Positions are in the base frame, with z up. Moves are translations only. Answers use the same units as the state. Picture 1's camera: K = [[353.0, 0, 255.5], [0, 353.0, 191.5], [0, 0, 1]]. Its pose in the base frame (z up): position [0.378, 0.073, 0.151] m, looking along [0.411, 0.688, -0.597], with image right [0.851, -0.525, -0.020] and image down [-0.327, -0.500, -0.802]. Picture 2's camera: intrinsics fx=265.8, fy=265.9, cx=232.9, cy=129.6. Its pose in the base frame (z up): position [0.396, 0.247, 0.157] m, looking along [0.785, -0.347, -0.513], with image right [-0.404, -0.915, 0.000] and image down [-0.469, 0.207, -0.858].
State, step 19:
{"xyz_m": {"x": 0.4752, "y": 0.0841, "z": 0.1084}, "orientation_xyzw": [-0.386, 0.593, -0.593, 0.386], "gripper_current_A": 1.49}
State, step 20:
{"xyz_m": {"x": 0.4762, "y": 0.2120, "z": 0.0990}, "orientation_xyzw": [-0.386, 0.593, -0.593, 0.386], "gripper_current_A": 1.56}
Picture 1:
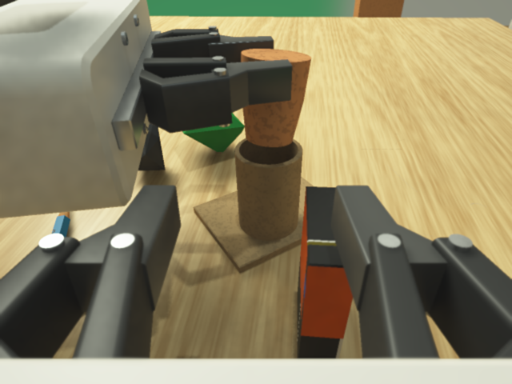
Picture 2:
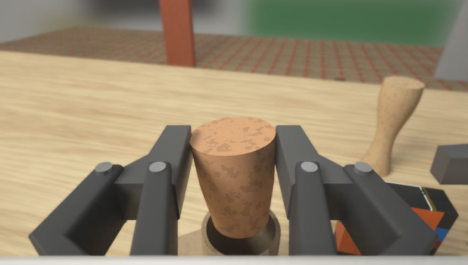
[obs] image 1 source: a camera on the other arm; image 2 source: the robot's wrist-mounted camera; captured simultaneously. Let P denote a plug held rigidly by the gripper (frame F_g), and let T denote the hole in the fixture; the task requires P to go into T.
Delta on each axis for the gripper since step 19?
{"x": 0.0010, "y": 0.1279, "z": -0.0094}

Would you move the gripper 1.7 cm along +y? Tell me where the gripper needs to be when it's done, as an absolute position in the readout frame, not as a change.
{"x": 0.4762, "y": 0.2290, "z": 0.0990}
